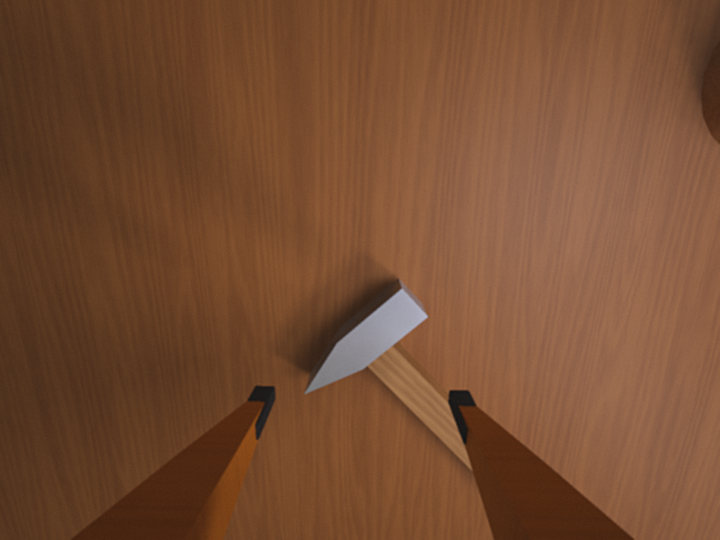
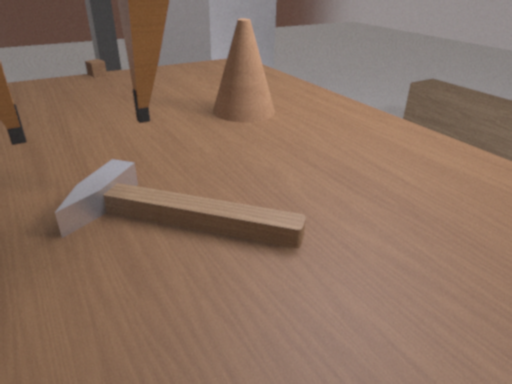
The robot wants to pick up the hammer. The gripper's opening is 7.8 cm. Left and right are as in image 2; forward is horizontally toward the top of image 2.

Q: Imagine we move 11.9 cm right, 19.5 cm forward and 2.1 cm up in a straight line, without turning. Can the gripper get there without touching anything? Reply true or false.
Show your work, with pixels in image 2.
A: Path of the gripper's tip: (85, 131) to (250, 51)
Height above the table: 6.6 cm to 8.7 cm
Nothing is in the way.
Answer: true
